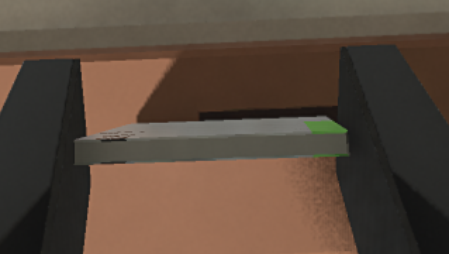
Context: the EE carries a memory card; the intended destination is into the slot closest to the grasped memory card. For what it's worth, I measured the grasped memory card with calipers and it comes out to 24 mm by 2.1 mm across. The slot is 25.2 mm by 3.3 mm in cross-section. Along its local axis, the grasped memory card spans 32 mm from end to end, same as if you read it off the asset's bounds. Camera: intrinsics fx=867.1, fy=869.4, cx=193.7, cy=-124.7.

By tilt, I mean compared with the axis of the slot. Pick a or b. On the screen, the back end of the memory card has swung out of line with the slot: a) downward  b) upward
b
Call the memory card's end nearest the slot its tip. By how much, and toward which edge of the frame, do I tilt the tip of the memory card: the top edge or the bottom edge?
4° toward the top edge
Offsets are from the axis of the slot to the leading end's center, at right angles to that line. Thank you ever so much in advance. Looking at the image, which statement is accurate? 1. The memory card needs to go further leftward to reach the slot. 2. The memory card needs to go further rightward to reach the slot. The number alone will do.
2
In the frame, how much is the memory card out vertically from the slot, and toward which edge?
0.6 mm, toward the bottom edge
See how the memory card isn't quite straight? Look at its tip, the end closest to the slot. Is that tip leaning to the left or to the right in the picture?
Right
